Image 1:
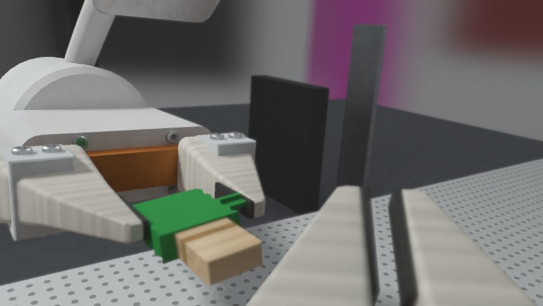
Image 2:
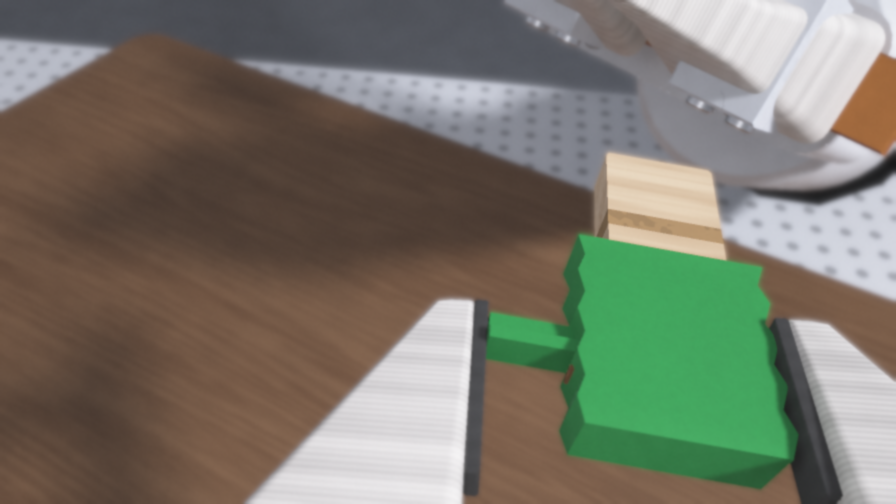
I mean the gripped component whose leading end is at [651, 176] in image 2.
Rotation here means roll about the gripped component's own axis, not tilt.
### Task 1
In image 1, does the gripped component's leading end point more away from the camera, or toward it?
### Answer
Toward
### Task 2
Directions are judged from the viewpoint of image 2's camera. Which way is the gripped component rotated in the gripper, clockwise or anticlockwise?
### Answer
Clockwise
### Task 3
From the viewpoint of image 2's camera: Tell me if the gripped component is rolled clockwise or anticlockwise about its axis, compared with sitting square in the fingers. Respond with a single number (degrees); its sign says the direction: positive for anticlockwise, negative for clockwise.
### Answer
-7
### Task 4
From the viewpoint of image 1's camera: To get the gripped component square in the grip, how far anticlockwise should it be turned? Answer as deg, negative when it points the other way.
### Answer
-7
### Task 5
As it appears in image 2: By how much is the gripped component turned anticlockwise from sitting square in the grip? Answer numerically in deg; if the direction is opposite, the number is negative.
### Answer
-7
